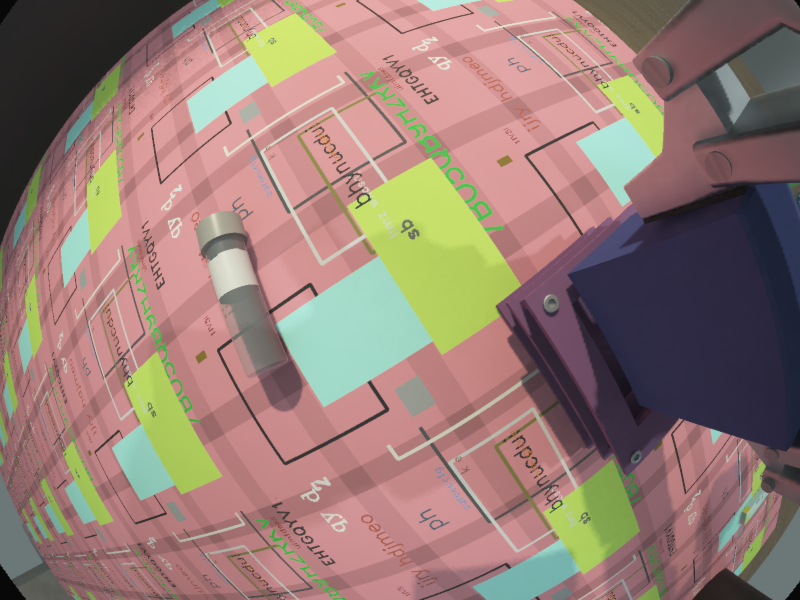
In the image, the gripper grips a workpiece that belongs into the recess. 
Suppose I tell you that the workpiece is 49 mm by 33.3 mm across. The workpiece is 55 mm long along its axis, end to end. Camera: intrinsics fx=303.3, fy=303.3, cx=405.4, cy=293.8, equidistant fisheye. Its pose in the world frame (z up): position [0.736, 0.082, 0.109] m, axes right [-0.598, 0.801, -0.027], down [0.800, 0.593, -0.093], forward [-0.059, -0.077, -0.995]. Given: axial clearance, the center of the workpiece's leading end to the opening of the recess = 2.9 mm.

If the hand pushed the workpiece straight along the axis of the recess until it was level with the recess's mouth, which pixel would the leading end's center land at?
x=634, y=310
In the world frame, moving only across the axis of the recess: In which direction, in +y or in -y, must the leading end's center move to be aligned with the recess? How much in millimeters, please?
+y, 8.2 mm
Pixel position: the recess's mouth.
x=643, y=335
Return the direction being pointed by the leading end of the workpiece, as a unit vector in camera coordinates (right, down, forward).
[0.03, 0.09, 1.00]
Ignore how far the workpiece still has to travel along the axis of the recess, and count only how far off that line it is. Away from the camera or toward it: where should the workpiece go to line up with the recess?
Away from it
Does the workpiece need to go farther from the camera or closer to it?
Farther from the camera, by 4.4 mm.
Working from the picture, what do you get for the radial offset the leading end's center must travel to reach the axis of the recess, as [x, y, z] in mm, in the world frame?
[4.0, 8.2, 0.0]
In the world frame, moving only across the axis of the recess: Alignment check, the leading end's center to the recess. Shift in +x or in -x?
+x
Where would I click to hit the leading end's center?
x=640, y=310
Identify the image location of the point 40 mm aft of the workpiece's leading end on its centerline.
x=747, y=299
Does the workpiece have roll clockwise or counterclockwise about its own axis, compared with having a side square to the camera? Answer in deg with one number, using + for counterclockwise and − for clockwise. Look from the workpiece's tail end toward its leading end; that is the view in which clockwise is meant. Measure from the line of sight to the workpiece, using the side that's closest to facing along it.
33.9
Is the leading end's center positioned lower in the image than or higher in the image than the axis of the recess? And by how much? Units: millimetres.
Higher, 8.0 mm
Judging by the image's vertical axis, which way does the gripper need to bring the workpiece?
Down
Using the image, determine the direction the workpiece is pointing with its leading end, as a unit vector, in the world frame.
[0.00, 0.00, -1.00]
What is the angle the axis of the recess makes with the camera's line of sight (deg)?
43.4°
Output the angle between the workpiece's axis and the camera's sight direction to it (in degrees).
42.7°
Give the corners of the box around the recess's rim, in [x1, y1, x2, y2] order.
[571, 241, 692, 427]
